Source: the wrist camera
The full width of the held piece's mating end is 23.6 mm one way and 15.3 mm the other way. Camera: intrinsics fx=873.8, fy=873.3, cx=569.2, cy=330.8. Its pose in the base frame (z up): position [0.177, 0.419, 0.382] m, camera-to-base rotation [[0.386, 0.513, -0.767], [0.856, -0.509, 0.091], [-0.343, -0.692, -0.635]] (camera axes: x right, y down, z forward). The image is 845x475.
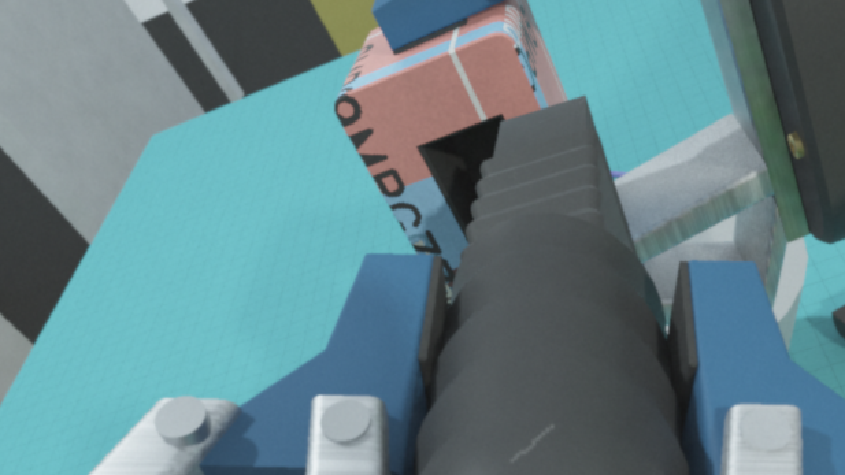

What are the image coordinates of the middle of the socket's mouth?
[488, 188]
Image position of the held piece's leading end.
[564, 167]
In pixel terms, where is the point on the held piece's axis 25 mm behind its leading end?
[562, 230]
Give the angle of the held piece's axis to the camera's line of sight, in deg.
23
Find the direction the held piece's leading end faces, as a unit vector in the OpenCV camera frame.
[0.01, -0.55, 0.84]
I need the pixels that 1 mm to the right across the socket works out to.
5.3
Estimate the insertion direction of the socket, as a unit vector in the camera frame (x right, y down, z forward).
[-0.02, -0.59, 0.80]
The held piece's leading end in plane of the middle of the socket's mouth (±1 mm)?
no
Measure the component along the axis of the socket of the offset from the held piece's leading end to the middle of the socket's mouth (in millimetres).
6.8
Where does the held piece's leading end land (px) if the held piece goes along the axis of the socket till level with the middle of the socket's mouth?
[563, 150]
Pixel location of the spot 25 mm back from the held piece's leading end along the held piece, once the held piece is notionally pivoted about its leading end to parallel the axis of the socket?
[566, 238]
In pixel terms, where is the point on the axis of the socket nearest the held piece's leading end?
[485, 206]
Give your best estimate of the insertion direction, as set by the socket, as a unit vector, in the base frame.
[-0.93, 0.36, -0.09]
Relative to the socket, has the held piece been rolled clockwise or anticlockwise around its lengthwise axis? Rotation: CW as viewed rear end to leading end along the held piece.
clockwise
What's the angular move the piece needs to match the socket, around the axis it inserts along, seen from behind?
3 degrees counterclockwise
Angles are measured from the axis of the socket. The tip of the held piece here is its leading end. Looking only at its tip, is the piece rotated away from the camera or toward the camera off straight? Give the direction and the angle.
Away from the camera, 3°
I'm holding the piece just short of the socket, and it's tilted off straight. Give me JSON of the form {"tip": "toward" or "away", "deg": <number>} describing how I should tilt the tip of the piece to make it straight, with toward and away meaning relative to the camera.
{"tip": "toward", "deg": 3}
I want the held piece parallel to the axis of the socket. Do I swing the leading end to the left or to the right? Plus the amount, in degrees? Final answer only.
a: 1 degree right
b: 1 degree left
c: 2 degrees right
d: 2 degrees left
d
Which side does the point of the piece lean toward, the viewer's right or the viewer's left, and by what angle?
The viewer's right, 2°
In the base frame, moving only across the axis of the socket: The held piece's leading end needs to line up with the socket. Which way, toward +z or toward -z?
-z
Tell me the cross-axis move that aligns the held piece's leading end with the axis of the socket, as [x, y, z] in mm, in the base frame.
[-5.6, -15.2, -2.1]
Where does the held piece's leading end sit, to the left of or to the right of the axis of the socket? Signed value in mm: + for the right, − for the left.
+13.8
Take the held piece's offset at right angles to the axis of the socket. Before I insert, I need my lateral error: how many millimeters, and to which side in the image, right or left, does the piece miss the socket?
13.8 mm, right
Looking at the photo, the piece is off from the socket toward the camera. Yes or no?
Yes
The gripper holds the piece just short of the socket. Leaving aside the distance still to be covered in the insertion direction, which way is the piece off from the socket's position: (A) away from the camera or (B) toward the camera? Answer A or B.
B
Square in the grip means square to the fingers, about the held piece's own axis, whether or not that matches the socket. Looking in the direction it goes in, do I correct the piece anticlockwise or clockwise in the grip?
clockwise
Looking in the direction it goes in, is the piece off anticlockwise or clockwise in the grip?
anticlockwise
